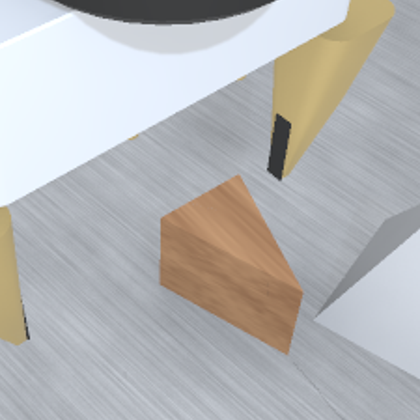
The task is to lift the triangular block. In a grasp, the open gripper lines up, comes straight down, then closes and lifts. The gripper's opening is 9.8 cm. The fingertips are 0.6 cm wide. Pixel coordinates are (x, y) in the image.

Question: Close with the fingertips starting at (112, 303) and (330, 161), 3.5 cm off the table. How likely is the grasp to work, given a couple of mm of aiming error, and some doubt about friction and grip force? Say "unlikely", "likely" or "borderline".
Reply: borderline
